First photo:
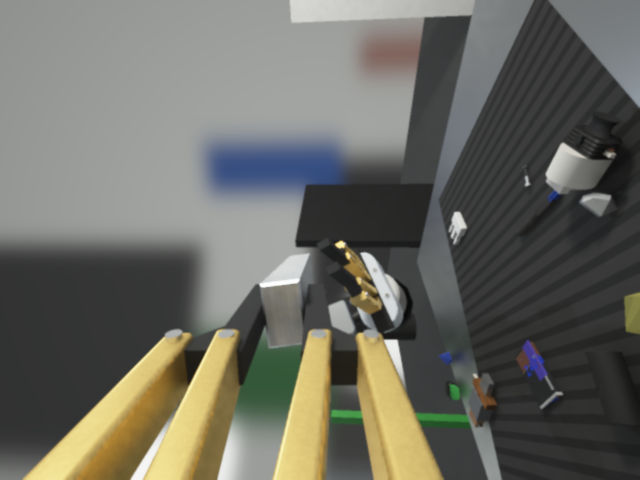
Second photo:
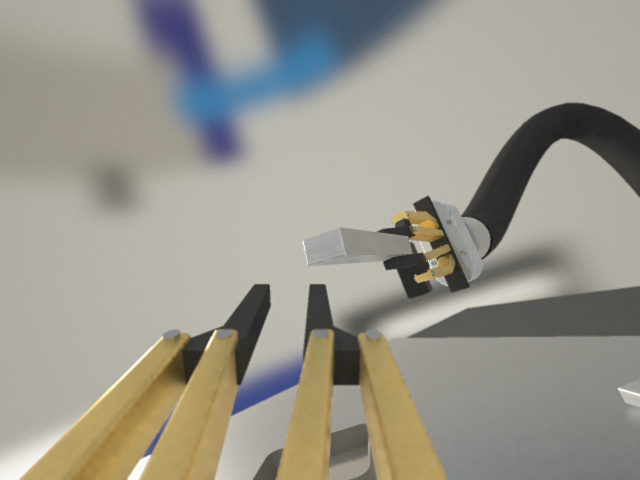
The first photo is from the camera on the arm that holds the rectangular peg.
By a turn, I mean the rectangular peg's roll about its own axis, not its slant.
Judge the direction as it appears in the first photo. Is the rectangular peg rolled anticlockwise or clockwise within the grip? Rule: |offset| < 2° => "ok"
Anticlockwise

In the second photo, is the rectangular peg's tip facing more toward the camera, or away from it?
Toward

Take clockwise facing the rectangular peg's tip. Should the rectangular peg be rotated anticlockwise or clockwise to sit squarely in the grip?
Anticlockwise

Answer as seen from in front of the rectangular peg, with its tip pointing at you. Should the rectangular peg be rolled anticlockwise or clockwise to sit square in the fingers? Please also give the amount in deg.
Anticlockwise, 7°

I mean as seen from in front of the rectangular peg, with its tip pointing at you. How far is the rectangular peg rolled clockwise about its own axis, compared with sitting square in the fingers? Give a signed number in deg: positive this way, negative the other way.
+7
